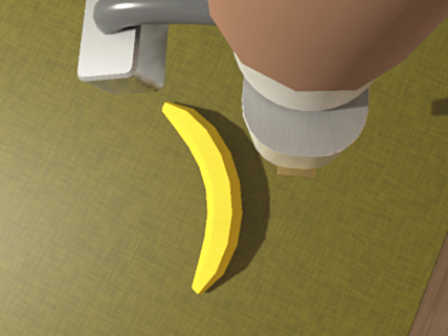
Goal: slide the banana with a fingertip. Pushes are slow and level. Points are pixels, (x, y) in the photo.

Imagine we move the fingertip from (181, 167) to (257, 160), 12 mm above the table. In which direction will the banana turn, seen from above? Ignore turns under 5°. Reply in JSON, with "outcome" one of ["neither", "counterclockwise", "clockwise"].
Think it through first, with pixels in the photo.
In the photo, it goes mostly right.
The center of mass is at (212, 187).
The push's line passes above the center of mass.
Pushing right, above the center of mass, turns it clockwise.
Answer: {"outcome": "clockwise"}
